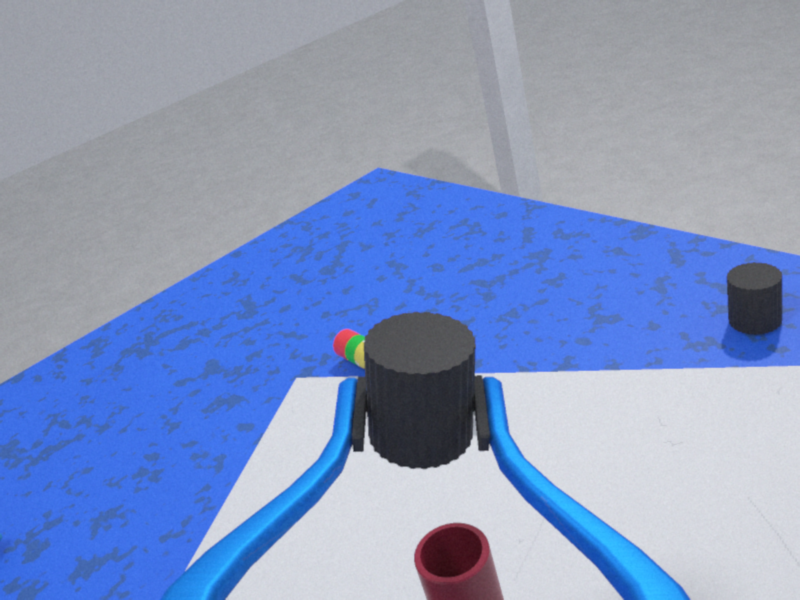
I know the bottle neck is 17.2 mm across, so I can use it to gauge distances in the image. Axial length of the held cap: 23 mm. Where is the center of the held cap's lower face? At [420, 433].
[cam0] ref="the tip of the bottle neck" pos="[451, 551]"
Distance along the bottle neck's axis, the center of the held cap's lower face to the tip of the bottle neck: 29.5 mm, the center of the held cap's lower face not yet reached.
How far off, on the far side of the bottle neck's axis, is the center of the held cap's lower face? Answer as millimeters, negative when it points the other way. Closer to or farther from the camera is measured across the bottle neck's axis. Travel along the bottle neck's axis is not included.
6.3

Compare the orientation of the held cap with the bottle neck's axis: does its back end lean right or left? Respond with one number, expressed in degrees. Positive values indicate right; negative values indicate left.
12

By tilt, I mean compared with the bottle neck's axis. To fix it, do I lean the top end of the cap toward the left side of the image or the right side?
Left side

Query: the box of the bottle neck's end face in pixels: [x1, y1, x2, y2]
[413, 521, 489, 583]

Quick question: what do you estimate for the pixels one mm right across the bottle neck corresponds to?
4.5

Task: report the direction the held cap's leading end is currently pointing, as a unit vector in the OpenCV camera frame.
[0.02, 0.86, 0.51]

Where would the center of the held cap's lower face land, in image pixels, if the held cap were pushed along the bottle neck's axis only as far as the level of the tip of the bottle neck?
[449, 529]

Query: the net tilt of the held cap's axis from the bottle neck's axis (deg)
13 deg
